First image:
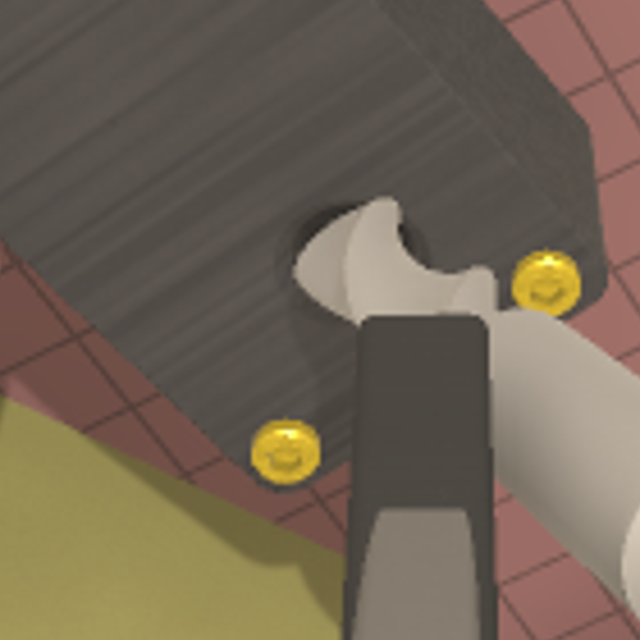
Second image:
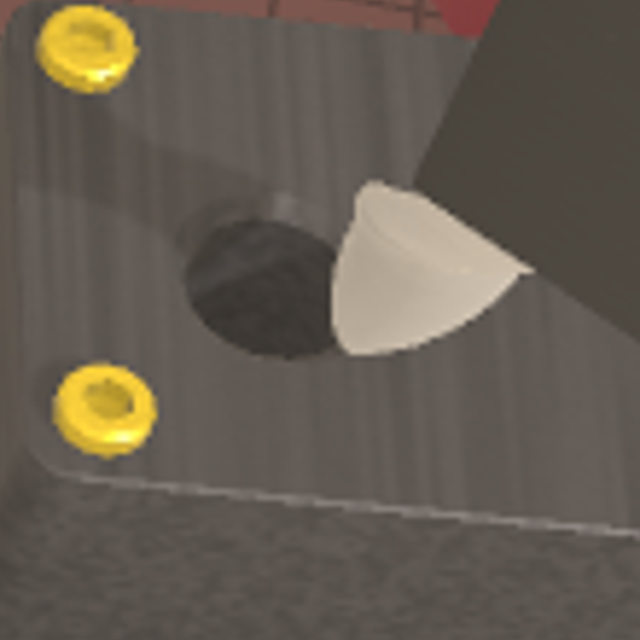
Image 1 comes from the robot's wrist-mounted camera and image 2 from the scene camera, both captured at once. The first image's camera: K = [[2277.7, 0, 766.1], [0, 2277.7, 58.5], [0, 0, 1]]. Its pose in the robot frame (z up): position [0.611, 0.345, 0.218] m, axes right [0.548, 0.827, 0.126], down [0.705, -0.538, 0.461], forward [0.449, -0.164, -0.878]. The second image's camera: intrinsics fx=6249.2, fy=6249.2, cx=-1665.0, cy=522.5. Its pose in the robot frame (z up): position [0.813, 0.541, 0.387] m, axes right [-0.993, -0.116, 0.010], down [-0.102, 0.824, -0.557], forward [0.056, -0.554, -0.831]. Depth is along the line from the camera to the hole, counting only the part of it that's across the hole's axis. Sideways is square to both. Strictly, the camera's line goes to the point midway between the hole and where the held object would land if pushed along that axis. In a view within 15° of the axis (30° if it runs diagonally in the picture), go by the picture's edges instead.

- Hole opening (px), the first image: (353, 265)
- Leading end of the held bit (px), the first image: (348, 243)
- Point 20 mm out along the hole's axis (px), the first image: (345, 386)
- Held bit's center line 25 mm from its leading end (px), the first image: (422, 306)
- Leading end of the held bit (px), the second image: (371, 277)
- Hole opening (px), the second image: (276, 277)
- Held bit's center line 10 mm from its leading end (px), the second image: (424, 249)
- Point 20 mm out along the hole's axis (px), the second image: (354, 105)
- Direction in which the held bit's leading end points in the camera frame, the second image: [-0.04, 0.15, 0.99]
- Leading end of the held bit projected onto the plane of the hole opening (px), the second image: (348, 323)
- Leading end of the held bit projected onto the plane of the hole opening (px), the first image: (350, 212)

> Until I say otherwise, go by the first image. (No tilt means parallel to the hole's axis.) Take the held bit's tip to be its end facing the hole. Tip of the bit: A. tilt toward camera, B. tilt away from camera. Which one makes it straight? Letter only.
A

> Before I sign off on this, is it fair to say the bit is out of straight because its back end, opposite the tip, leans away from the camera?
No

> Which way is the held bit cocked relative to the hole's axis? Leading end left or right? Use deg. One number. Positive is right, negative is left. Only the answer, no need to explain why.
-15

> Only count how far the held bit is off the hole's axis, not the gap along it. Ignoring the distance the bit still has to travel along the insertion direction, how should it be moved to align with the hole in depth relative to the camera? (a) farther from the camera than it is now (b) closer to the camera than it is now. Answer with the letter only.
a

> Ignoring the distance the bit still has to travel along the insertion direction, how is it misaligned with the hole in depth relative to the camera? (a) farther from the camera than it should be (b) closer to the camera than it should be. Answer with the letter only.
b
